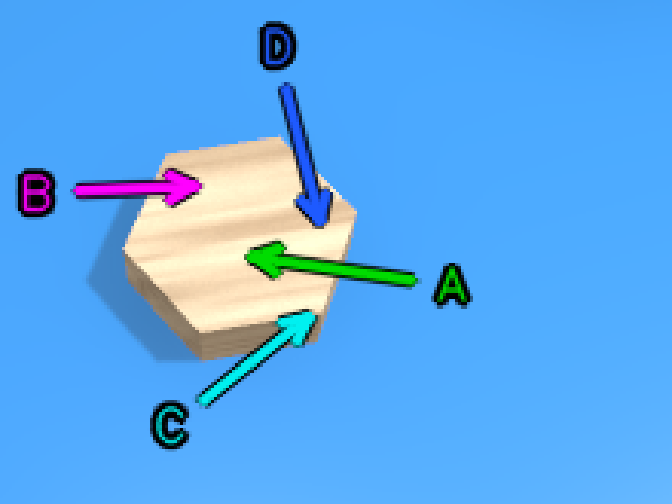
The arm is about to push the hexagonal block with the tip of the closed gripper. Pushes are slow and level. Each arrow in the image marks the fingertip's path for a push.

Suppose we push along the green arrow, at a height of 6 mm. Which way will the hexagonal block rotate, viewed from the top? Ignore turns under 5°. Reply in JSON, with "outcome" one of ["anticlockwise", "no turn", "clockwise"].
{"outcome": "no turn"}

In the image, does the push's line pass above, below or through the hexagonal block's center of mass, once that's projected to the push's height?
Through it

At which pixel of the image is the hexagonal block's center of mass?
(240, 247)

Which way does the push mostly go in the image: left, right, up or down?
left

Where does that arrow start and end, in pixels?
From (411, 280) to (253, 256)
